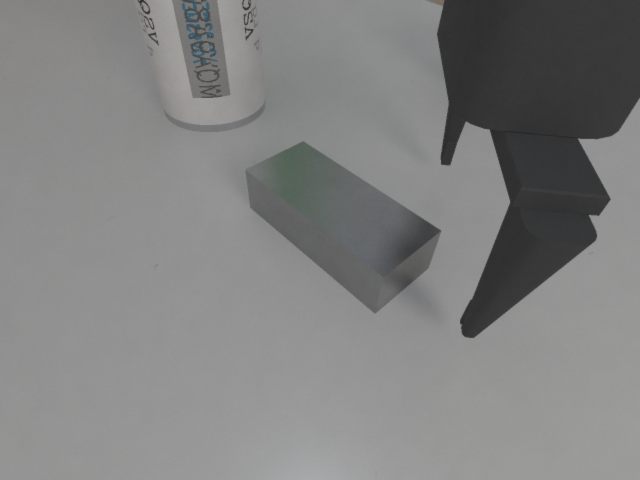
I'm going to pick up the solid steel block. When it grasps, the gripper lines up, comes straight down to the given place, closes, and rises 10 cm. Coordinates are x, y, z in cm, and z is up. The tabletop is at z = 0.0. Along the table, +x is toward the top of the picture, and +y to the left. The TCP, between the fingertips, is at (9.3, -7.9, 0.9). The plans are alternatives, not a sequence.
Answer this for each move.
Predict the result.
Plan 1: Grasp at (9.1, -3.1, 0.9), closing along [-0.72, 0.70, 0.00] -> It's held firmly, and lifts cleanly.
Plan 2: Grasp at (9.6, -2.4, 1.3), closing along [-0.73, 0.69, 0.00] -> It's held firmly, and lifts cleanly.
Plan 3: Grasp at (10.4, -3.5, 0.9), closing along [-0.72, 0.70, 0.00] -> It's held firmly, and lifts cleanly.
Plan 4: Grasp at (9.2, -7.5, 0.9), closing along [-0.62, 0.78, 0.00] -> A finger hits the solid steel block on the way in.
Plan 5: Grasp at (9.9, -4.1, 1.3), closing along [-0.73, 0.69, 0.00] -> It's held firmly, and lifts cleanly.
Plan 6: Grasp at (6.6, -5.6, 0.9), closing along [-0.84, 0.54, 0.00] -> It slips out as the fingers close.
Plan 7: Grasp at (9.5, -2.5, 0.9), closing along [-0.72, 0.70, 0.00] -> It's held firmly, and lifts cleanly.
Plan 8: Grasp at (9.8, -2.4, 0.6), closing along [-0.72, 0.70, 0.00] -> It's held firmly, and lifts cleanly.
